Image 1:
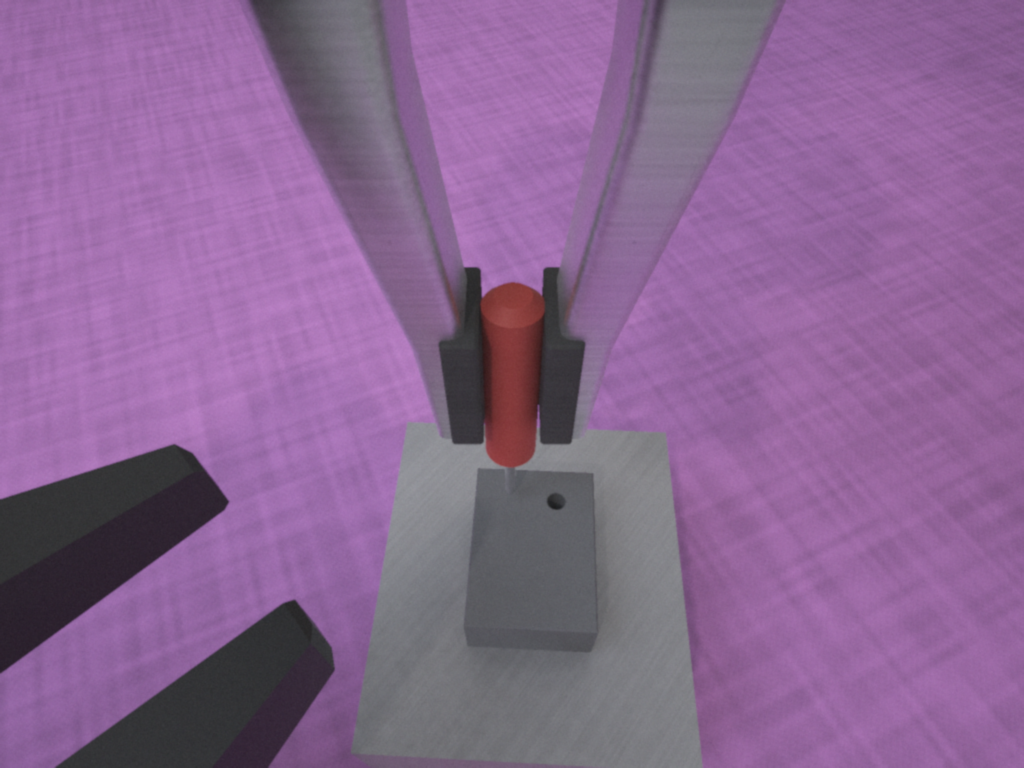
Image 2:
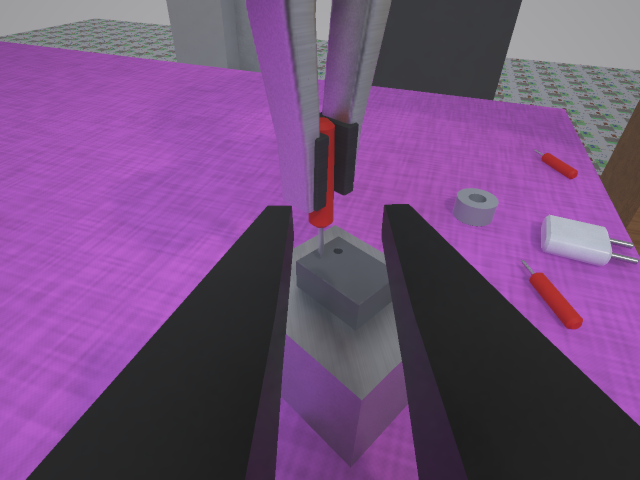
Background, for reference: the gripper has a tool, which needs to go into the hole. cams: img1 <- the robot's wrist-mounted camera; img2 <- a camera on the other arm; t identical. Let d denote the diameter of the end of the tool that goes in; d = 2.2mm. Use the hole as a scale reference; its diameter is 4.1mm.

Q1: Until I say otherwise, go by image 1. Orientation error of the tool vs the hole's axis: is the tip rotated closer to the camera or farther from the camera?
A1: closer
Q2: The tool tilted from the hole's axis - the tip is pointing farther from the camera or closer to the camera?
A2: closer
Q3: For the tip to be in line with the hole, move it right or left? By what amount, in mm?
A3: 10 mm right
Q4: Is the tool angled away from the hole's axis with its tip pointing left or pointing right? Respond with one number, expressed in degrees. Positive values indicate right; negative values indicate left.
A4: 0
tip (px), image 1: (509, 494)
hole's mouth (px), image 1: (556, 501)
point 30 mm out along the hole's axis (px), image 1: (565, 427)
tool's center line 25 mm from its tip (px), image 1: (510, 428)
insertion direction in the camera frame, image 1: [0.00, 0.60, 0.80]
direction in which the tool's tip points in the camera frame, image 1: [-0.01, 0.64, 0.77]
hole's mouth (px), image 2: (338, 250)
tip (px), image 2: (321, 258)
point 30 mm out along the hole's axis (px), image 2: (342, 191)
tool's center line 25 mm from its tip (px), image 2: (320, 206)
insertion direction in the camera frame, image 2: [-0.03, 0.80, 0.60]
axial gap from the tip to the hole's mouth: 2 mm
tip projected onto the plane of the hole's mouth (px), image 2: (321, 260)
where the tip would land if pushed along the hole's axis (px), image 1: (509, 498)
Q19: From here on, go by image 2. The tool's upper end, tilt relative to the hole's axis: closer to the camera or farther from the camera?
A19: farther
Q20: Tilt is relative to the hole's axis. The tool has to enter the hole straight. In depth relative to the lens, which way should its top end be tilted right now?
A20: Toward the lens
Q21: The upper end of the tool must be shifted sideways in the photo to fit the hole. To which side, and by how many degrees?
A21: Right, 2°
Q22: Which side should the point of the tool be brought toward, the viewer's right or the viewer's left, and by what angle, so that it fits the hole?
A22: The viewer's left, 2°
